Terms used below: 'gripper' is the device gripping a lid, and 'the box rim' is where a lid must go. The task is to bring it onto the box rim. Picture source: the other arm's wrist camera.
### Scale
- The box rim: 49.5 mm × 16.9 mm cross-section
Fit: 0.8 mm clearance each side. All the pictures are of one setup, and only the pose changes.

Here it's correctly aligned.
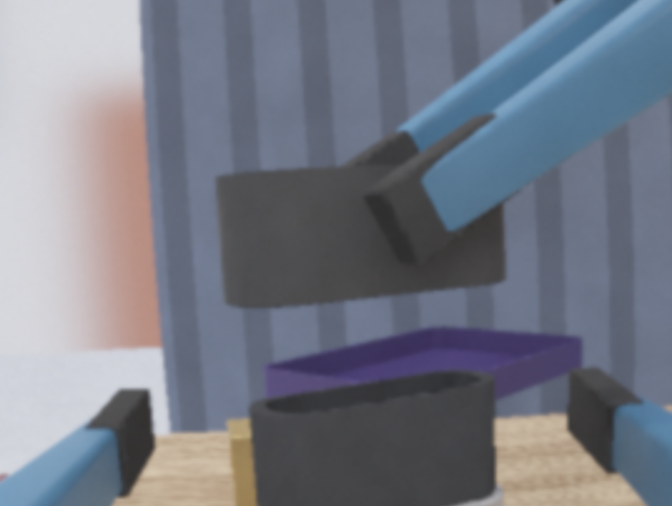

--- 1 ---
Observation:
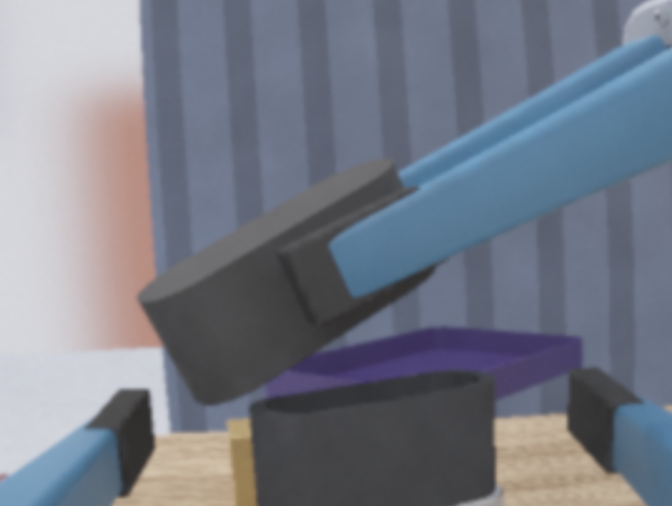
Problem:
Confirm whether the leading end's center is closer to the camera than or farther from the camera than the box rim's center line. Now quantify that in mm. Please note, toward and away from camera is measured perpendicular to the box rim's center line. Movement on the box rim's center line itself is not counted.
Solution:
farther, 7.7 mm
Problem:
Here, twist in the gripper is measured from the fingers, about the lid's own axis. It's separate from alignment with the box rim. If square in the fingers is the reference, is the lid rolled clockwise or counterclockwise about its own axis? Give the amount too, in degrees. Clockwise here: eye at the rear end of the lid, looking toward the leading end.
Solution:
counterclockwise, 3°
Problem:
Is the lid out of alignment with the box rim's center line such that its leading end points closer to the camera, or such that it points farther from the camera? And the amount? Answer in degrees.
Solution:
farther, 13°
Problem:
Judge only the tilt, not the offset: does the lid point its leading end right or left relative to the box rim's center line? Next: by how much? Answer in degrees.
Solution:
right, 21°
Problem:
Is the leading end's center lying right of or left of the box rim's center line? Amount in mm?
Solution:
left, 10.6 mm
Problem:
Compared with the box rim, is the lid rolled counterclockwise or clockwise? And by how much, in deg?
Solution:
clockwise, 3°
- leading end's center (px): (317, 326)
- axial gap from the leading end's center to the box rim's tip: 11.7 mm

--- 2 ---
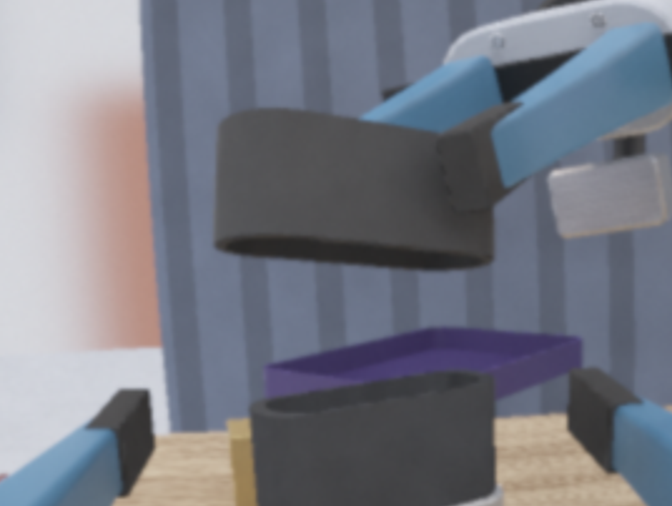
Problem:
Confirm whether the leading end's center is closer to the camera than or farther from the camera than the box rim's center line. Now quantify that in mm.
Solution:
farther, 2.4 mm
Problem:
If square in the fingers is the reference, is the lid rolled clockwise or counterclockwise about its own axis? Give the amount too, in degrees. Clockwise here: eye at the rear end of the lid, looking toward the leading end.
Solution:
clockwise, 30°
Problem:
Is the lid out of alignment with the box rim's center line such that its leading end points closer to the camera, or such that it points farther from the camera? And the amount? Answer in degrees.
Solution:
closer, 14°
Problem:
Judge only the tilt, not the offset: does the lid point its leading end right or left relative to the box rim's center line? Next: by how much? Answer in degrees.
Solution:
left, 3°
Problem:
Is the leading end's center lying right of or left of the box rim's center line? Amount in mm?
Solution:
left, 1.8 mm
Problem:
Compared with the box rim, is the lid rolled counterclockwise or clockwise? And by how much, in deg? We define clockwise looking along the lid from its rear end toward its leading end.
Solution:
clockwise, 1°
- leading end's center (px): (360, 255)
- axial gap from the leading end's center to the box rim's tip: 25.4 mm

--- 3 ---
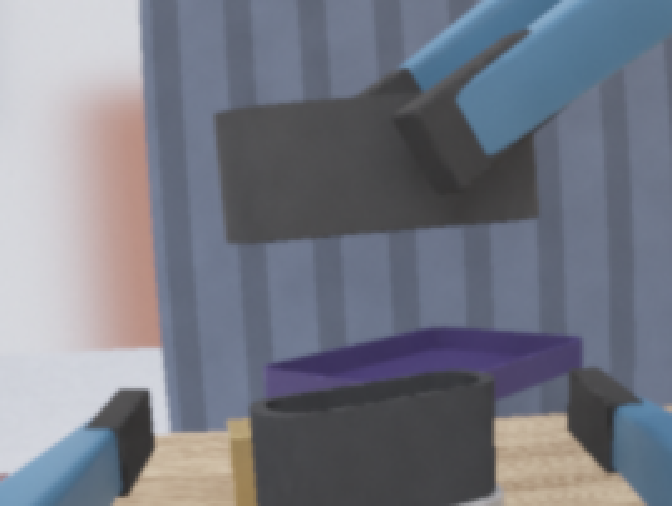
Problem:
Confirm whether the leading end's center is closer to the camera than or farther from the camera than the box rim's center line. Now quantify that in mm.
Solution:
closer, 6.1 mm
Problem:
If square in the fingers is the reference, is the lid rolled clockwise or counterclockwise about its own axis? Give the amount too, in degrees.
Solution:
clockwise, 23°
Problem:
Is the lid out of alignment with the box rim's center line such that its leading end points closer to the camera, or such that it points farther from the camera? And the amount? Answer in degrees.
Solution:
farther, 2°
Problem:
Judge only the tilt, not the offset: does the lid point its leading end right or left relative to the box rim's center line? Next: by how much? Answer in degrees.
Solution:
right, 1°
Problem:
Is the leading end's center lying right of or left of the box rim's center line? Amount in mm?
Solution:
right, 2.8 mm
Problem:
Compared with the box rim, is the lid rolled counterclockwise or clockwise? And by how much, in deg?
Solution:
clockwise, 23°
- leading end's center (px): (383, 228)
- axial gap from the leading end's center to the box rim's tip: 30.5 mm

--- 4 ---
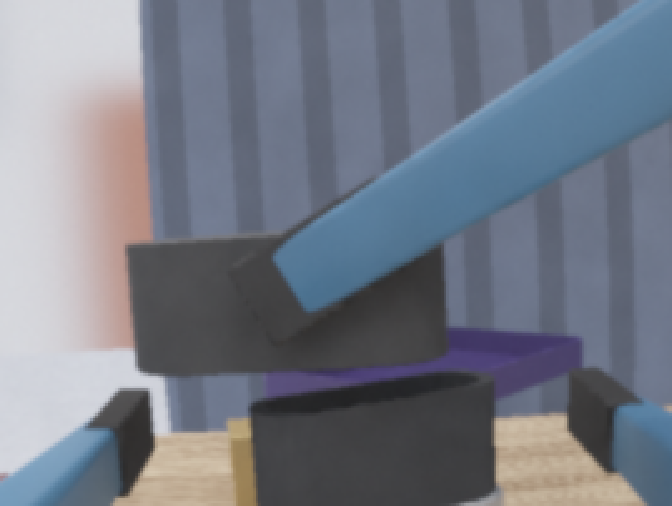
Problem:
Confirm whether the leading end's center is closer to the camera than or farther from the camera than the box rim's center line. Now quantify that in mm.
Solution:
closer, 7.6 mm
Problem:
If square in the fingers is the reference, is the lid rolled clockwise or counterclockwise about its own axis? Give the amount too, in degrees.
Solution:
0°
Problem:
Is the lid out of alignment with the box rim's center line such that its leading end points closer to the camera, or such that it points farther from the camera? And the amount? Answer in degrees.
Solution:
0°
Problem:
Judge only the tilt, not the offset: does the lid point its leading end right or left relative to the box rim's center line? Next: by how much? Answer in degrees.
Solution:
0°
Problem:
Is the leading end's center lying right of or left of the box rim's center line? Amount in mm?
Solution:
left, 15.2 mm
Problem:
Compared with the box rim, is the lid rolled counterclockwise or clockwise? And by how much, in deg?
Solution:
clockwise, 28°
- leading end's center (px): (291, 359)
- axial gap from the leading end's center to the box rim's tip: 8.4 mm
